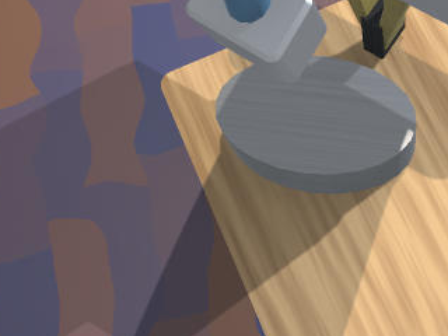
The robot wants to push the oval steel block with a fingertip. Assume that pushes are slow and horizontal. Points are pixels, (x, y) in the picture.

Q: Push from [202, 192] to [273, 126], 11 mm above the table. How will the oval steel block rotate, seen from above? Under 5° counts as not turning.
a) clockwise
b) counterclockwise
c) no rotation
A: a
